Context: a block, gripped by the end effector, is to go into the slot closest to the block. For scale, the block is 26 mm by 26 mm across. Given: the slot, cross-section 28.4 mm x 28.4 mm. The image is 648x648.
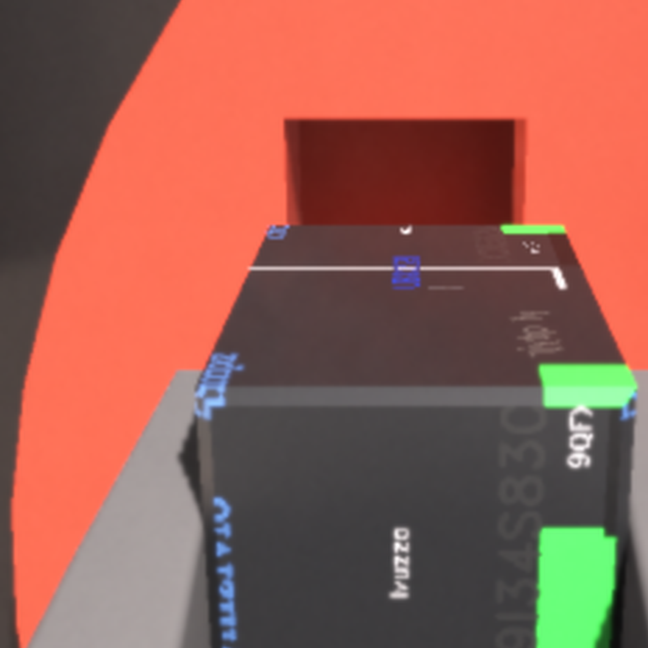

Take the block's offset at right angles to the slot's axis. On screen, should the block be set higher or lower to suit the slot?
higher
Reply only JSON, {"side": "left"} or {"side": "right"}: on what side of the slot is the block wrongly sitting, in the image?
{"side": "right"}
